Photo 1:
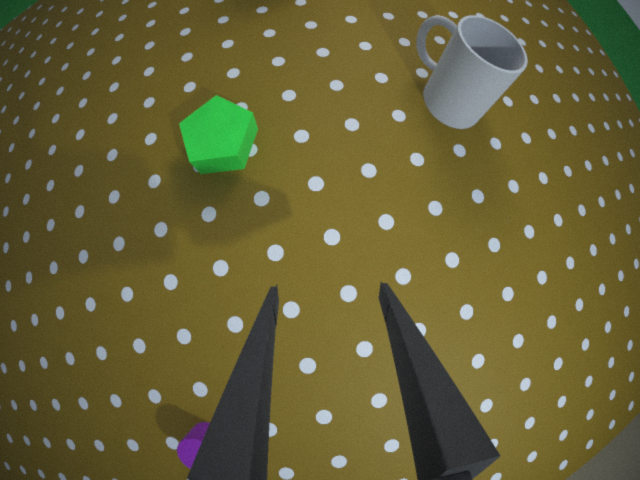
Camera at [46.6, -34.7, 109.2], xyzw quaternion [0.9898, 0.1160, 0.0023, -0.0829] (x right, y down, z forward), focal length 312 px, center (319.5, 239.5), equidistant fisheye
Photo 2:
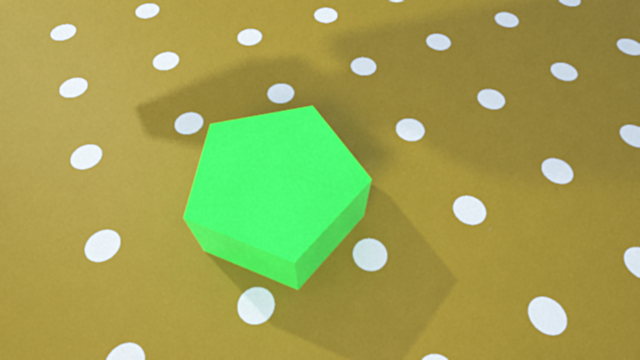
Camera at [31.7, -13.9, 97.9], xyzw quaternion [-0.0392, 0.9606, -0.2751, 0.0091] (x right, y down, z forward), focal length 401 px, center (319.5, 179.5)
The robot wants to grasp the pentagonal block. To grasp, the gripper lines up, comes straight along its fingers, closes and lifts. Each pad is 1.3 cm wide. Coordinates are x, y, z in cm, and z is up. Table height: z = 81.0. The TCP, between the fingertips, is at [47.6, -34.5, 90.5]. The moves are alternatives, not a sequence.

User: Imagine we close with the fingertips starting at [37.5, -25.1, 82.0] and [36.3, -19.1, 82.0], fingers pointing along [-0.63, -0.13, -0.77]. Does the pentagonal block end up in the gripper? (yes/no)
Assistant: yes

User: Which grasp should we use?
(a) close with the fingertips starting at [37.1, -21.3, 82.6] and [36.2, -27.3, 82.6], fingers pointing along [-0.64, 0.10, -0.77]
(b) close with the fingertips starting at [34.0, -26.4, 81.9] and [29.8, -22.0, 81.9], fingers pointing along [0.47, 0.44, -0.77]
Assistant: (b)

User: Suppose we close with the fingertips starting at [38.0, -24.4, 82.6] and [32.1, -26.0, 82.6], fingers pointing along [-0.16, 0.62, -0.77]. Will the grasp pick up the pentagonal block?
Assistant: Yes.

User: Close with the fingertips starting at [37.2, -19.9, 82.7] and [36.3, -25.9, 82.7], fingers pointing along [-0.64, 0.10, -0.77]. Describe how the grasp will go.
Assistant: It's held firmly, and lifts cleanly.

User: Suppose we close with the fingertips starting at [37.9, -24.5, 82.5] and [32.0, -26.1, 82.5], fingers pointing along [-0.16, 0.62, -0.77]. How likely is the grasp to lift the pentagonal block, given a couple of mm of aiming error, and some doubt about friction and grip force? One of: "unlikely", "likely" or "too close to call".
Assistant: likely

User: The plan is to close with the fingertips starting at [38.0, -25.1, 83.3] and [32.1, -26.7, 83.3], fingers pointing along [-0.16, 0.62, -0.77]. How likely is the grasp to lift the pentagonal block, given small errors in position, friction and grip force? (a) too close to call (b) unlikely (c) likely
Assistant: a
